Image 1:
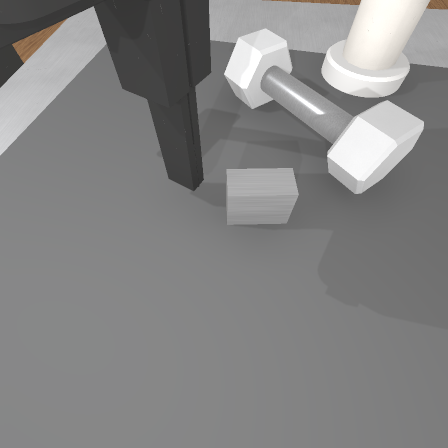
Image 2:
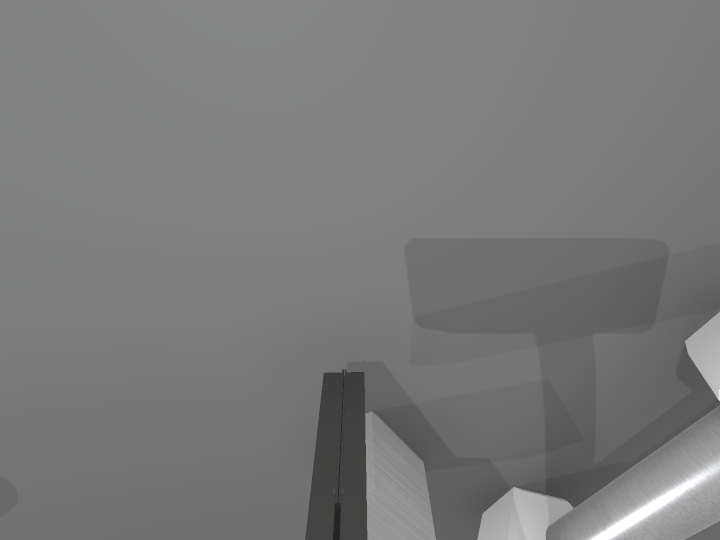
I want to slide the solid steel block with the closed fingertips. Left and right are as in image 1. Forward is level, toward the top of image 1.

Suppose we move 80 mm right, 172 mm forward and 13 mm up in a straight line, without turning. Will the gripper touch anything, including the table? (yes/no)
yes
